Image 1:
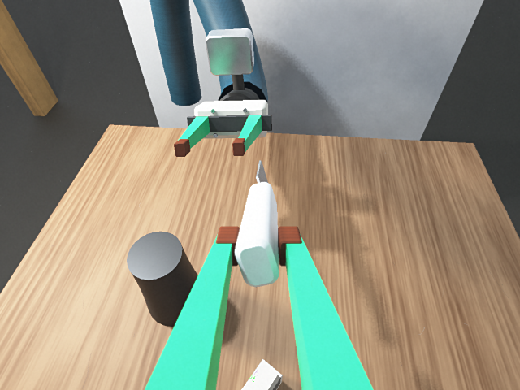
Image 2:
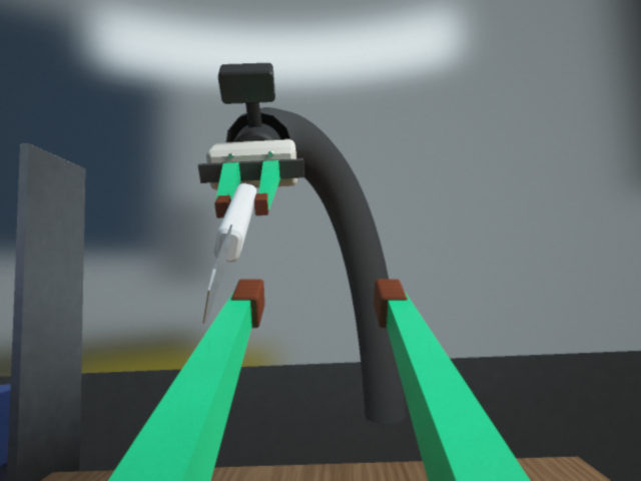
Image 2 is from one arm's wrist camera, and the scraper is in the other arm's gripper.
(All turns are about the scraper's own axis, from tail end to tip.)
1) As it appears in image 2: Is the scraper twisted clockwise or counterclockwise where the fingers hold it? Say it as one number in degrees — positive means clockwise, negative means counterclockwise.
16.2
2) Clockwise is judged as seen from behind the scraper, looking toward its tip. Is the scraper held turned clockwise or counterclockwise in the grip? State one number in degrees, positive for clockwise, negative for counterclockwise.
-16.2
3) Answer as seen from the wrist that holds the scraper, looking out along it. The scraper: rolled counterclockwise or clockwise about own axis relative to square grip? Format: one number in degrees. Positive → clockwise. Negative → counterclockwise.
-16.2
